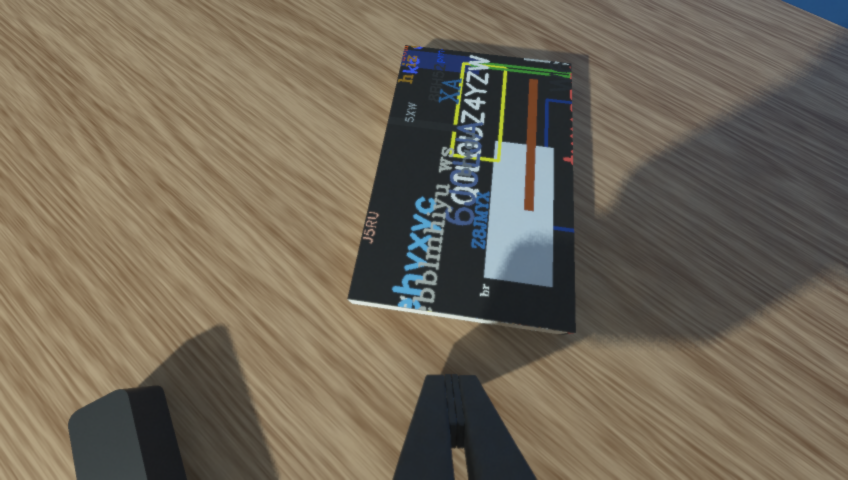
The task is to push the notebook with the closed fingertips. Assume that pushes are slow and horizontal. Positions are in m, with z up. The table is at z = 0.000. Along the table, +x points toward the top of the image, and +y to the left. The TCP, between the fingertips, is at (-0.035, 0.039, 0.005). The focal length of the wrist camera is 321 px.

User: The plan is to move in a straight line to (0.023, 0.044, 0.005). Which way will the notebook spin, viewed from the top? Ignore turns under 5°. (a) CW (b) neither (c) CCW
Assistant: a
